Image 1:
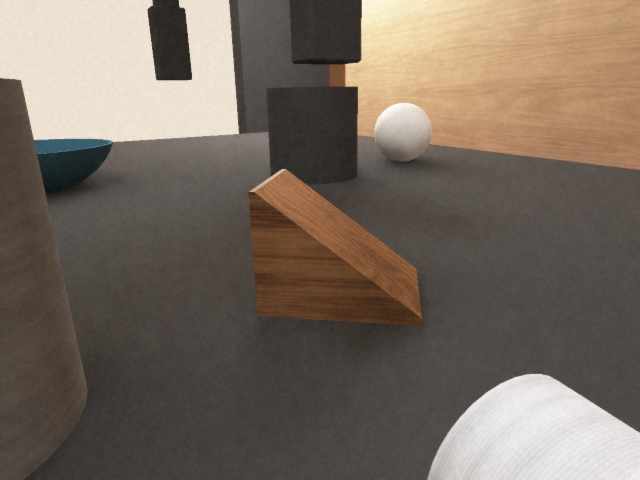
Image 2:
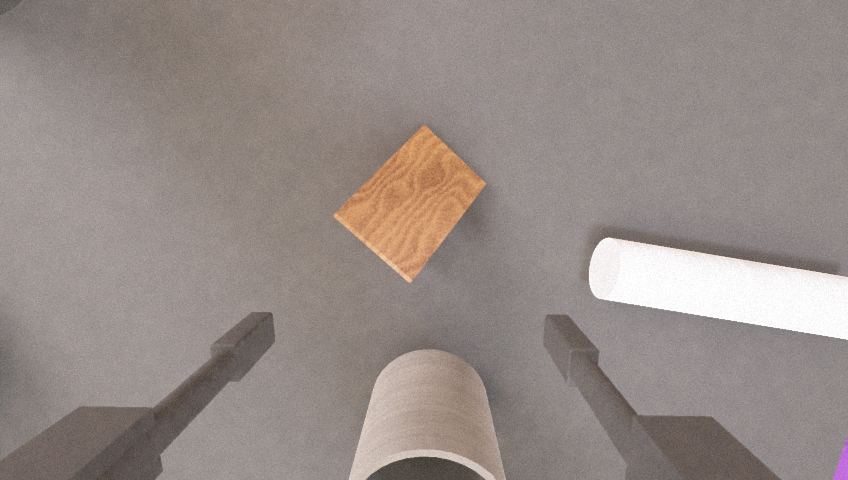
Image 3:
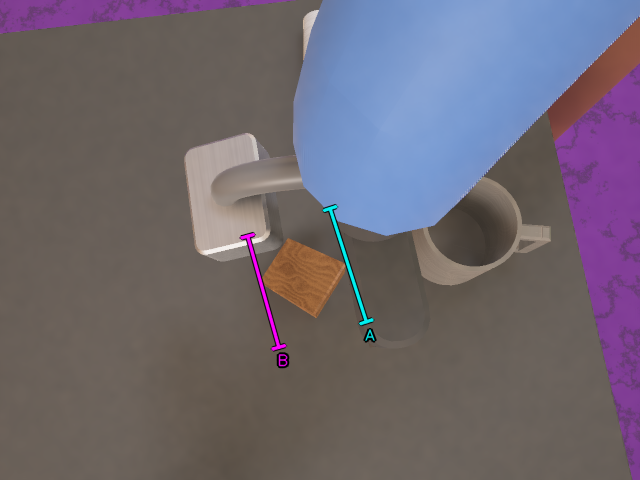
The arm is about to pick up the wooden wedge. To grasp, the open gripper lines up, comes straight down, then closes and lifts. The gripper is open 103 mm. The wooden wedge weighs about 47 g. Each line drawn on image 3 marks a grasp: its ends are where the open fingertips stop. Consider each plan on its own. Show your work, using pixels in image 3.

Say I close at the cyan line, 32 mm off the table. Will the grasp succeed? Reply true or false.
Open fingertips: (330, 208) and (366, 321)
Way in: clear.
The fingers overlap it by 17 mm from their tips.
They meet a corner or a slope.
That's too steep for friction to hold.
Answer: false

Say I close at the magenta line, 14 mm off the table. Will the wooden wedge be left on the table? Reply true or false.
Open fingertips: (247, 236) and (278, 347)
Way in: clear.
Between the pads: nothing. They close 3 mm to the side of it.
Answer: true
